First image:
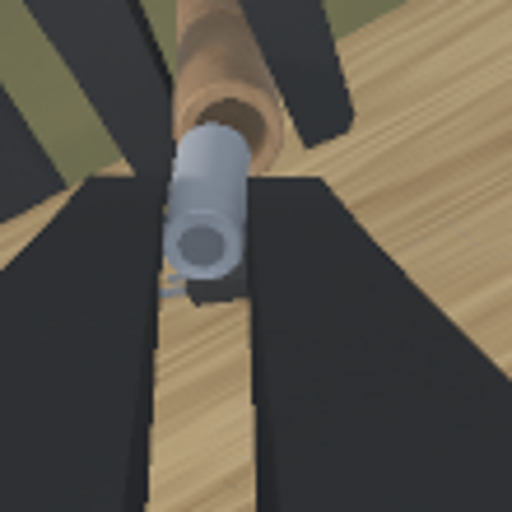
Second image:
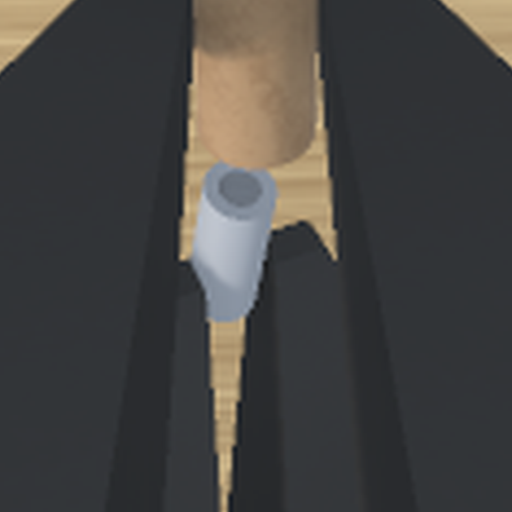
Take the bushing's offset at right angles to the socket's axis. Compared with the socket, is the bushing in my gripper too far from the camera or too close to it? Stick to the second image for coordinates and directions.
It's too close to the camera.

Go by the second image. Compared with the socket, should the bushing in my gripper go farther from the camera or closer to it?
It should go farther from the camera.

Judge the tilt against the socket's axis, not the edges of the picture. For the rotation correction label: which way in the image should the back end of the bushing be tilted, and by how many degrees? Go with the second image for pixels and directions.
Right, 8°

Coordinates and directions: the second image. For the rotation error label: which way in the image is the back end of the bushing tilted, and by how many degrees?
Left, 8°

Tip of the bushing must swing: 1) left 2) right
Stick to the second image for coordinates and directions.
1

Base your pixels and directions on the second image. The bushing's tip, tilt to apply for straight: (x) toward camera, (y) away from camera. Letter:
y

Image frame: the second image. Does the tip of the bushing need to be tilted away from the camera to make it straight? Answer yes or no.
yes

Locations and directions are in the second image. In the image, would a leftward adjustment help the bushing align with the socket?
No

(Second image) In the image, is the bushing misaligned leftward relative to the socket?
Yes

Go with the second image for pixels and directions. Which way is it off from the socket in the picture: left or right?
Left
